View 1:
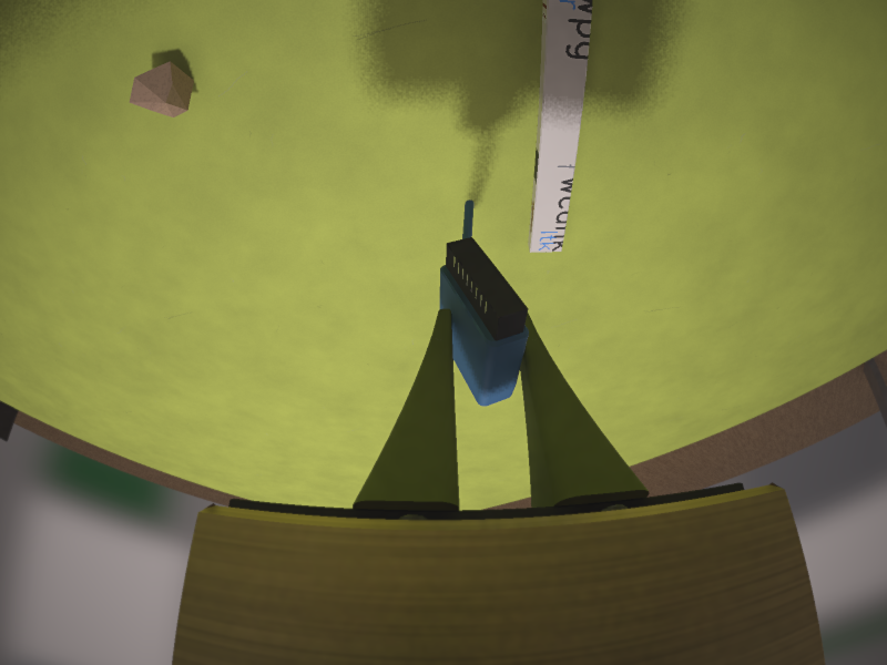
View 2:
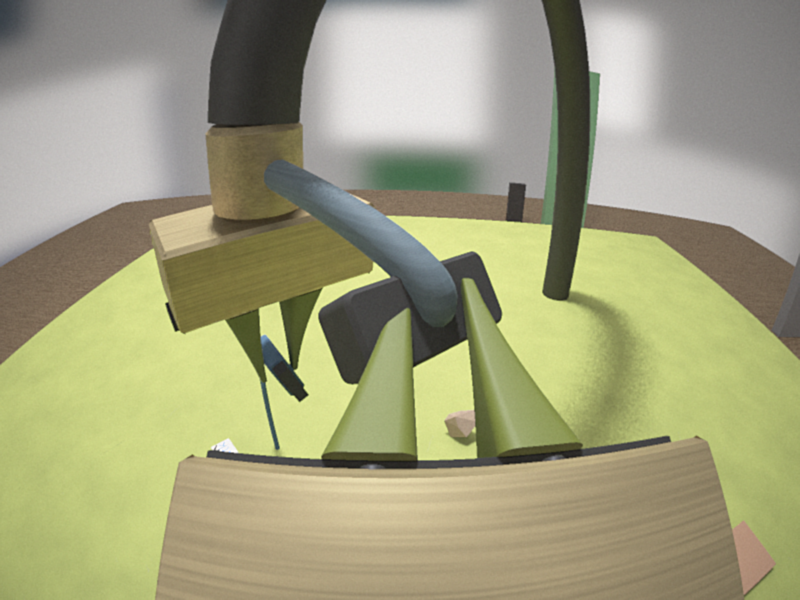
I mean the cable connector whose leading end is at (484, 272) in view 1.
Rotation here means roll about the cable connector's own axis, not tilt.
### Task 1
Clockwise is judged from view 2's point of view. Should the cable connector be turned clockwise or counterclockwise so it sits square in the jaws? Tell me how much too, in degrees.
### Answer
clockwise, 22°
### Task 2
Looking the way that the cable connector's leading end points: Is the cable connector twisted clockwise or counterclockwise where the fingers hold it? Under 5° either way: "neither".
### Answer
clockwise
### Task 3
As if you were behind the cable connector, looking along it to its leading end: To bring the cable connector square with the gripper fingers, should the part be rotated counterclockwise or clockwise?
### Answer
counterclockwise
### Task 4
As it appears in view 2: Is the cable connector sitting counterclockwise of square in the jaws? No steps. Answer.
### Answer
yes
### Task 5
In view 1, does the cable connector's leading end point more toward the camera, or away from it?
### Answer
toward
